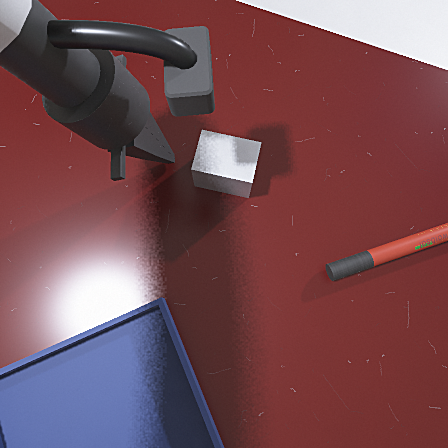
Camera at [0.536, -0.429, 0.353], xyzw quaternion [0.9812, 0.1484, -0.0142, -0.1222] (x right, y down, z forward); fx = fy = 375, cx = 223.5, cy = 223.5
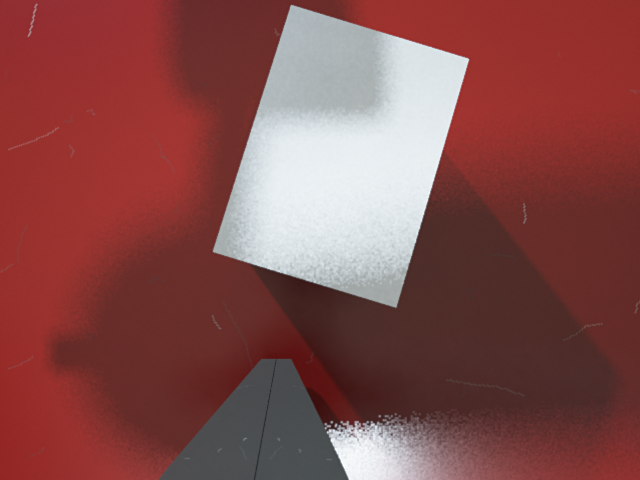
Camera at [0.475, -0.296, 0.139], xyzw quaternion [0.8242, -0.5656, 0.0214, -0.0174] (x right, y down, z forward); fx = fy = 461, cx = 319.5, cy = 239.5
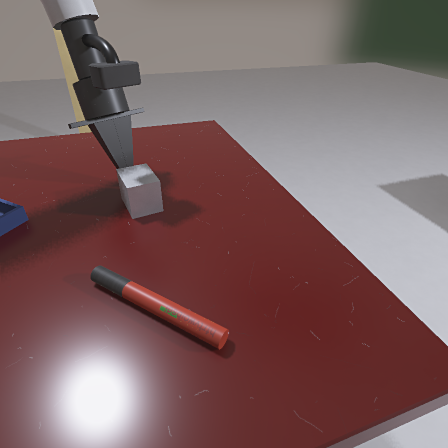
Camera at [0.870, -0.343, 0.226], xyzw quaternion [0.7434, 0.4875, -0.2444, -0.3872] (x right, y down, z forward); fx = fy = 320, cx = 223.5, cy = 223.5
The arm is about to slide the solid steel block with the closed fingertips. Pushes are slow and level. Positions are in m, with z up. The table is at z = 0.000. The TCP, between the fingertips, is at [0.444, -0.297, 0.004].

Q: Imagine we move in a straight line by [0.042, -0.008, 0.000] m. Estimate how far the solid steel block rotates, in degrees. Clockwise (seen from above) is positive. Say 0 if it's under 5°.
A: -18
